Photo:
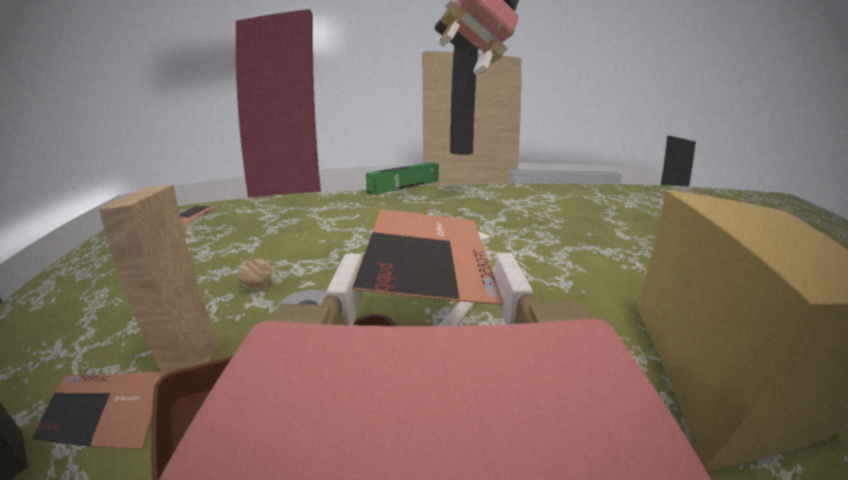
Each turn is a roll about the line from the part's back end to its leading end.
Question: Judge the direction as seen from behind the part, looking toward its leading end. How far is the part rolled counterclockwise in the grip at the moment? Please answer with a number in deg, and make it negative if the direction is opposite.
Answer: -7
